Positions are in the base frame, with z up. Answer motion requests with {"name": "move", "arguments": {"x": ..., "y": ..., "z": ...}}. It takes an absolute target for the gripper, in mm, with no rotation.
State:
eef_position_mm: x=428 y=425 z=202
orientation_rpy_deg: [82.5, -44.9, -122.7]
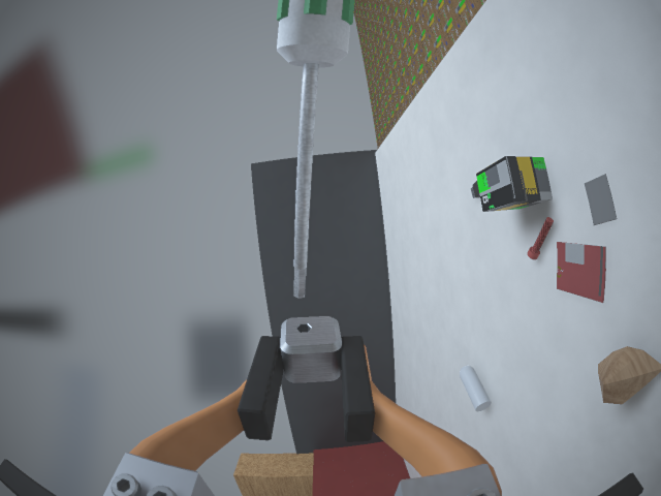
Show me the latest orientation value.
[82.5, -44.9, -122.7]
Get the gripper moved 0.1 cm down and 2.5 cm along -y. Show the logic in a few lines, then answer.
Now at x=428 y=425 z=202
Move by x=0 y=-25 z=-1
x: 428 + 0 = 428
y: 425 - 25 = 400
z: 202 - 1 = 201
=> {"name": "move", "arguments": {"x": 428, "y": 400, "z": 201}}
